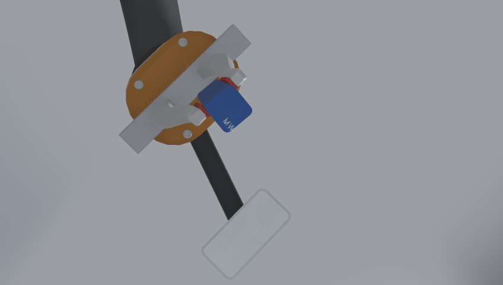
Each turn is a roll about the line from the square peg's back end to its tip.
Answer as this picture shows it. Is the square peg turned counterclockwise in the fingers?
No

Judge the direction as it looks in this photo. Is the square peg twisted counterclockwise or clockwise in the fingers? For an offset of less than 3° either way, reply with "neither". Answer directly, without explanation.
Clockwise
